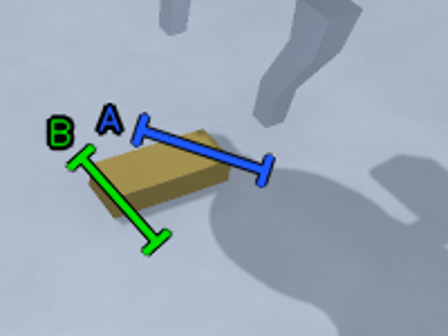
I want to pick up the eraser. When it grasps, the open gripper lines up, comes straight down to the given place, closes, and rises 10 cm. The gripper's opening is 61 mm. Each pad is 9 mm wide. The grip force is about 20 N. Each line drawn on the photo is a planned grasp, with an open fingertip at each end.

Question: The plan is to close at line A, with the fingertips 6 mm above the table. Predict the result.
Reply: It slips out as the fingers close.
